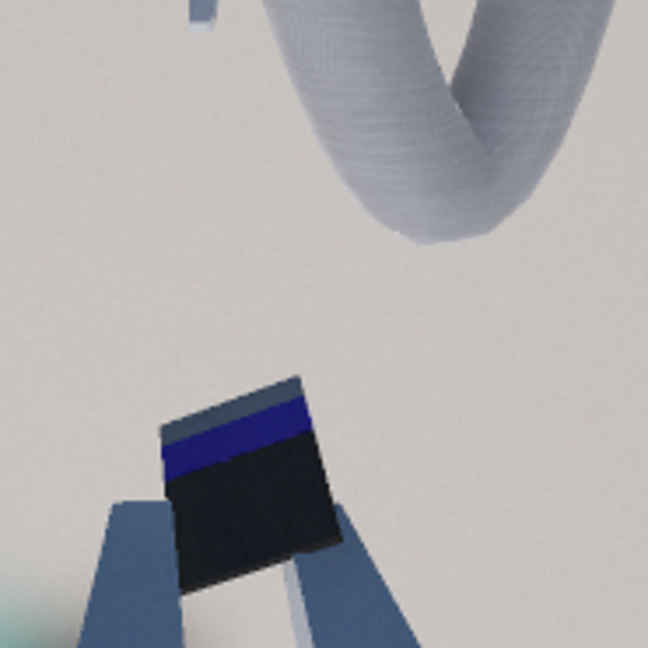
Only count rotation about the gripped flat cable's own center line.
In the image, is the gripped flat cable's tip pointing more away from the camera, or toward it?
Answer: Away

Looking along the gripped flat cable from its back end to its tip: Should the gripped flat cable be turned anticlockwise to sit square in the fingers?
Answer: No
